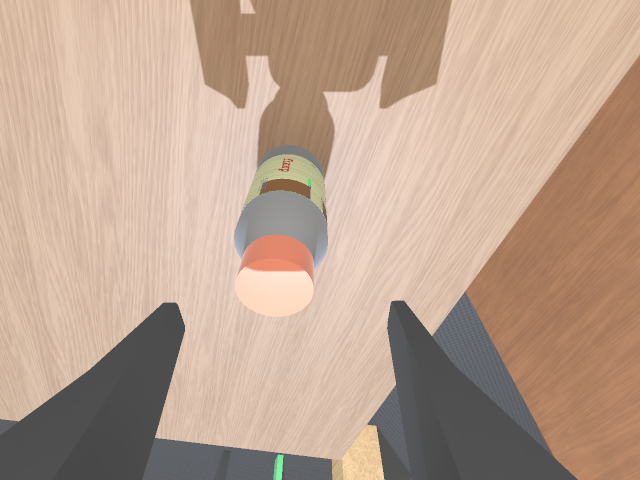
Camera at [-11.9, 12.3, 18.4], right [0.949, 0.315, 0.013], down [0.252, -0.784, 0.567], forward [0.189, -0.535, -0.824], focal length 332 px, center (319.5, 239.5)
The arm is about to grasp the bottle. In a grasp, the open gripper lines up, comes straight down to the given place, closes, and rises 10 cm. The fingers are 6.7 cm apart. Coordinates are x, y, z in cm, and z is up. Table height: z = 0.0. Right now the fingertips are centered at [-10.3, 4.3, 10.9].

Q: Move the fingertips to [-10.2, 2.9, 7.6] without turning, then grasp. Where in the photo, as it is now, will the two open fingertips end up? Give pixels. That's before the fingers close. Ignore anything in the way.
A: [207, 279] and [363, 278]

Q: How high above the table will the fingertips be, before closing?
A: 7.6 cm

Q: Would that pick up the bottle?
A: Yes
